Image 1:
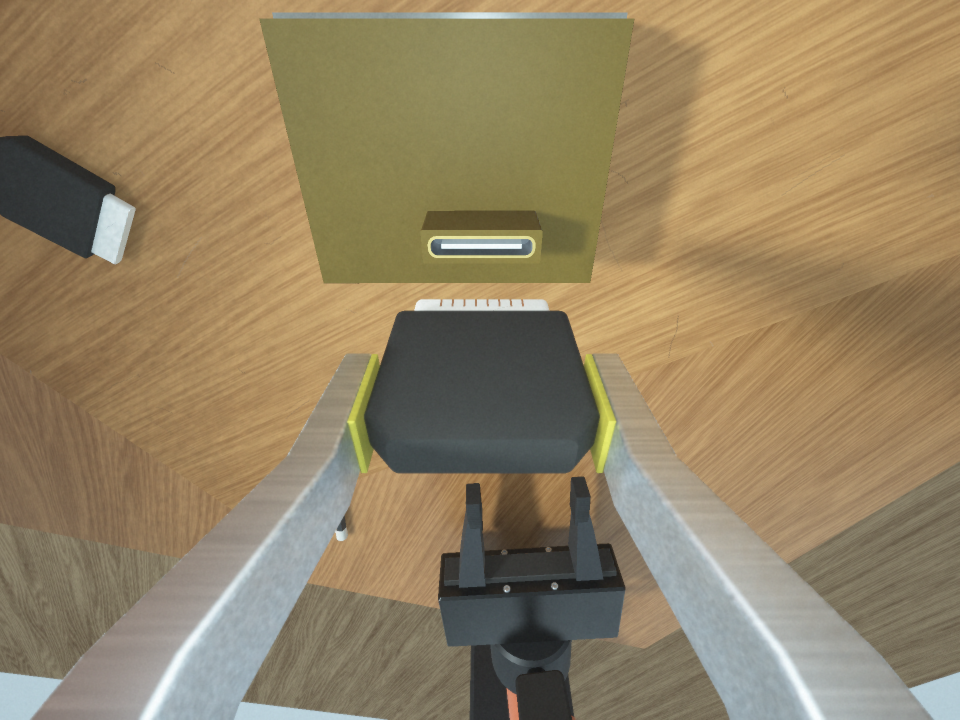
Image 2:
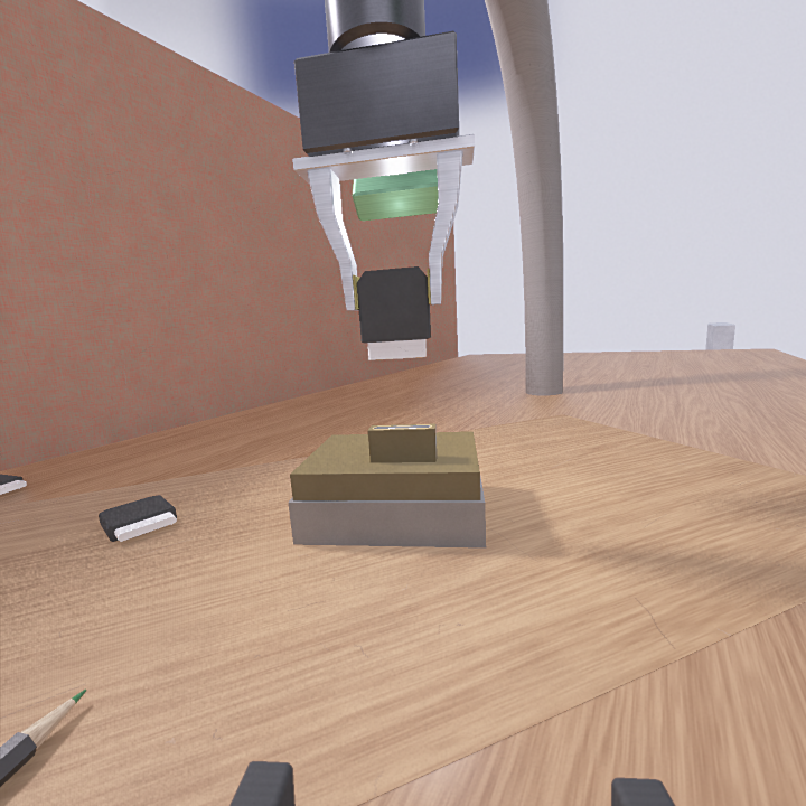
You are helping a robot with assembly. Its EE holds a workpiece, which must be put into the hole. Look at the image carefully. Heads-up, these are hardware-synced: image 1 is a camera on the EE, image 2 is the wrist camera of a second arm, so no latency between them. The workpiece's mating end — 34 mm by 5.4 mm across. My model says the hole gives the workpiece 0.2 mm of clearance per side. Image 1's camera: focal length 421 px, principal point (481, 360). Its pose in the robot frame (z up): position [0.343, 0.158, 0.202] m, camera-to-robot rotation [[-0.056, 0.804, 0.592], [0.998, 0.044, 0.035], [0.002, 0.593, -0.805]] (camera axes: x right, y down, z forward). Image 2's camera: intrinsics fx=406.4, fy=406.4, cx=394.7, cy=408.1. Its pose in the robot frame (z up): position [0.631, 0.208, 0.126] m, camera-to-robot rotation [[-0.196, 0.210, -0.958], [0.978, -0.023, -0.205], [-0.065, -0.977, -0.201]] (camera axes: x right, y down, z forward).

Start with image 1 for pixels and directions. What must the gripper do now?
It's lined up and straight, so guide it straight in.
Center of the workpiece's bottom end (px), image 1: (481, 308)
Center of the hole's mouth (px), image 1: (481, 247)
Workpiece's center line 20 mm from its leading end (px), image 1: (481, 352)
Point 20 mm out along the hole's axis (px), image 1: (481, 272)
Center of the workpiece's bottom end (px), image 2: (397, 358)
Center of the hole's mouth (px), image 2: (401, 427)
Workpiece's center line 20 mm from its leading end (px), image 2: (395, 323)
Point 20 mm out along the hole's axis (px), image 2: (399, 394)
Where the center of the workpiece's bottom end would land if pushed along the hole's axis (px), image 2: (401, 427)
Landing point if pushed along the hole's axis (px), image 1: (481, 247)
